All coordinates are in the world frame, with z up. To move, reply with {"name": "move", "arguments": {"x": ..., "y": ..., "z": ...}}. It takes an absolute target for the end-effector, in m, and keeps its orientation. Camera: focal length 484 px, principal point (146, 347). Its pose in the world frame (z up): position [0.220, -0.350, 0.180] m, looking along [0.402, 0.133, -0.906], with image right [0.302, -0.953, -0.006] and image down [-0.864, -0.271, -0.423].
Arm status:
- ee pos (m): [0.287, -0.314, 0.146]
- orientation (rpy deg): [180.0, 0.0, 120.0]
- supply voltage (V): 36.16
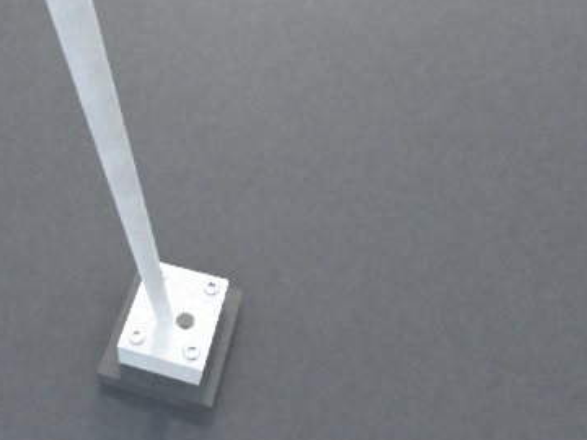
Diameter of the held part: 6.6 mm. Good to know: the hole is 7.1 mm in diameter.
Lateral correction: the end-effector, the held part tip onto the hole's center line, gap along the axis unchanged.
{"name": "move", "arguments": {"x": 0.289, "y": -0.321, "z": 0.146}}
